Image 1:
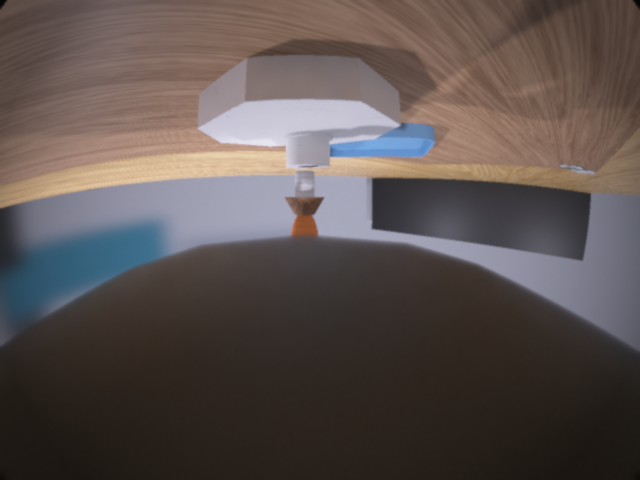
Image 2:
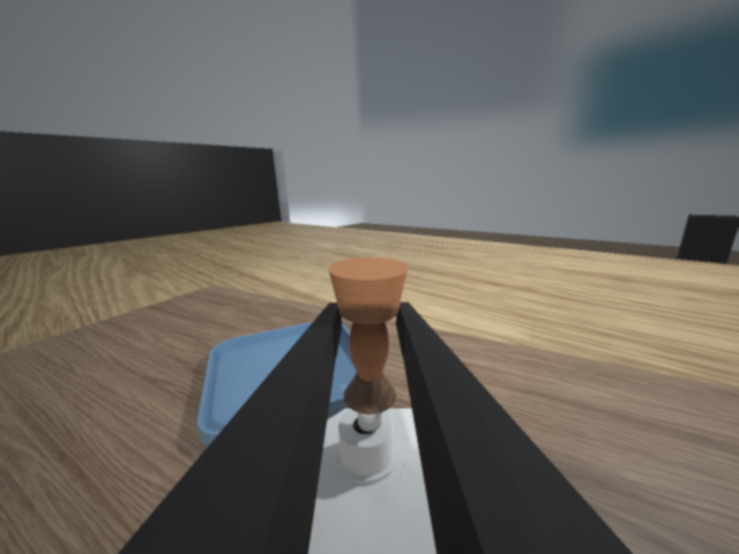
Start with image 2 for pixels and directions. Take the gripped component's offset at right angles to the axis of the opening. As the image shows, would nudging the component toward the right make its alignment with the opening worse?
Yes
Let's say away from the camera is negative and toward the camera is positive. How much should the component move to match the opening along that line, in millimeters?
-1.5 mm
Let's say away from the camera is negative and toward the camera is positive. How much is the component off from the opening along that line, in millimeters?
+1.5 mm
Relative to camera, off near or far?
Near
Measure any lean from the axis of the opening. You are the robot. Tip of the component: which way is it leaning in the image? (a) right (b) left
b
